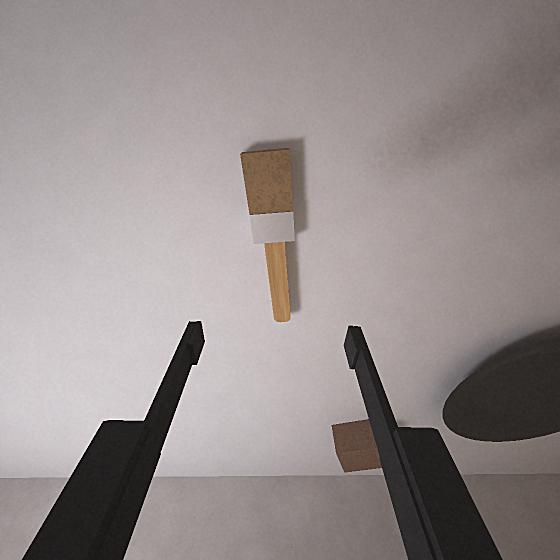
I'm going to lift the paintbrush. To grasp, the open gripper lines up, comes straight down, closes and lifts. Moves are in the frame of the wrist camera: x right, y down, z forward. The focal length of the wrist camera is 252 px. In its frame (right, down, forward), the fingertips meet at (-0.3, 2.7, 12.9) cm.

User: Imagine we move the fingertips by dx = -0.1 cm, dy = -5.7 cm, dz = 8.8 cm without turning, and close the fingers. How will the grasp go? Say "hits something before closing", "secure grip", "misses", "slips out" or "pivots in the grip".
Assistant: misses

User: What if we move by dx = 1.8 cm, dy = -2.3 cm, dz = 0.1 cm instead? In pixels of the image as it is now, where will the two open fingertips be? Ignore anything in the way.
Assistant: (239, 286) and (380, 291)

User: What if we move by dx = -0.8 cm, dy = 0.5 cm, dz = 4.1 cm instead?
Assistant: (209, 326) and (317, 329)

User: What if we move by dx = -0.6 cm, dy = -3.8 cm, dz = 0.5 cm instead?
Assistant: (195, 258) and (332, 262)

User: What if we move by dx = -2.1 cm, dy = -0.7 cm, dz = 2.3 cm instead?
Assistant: (179, 311) and (300, 315)
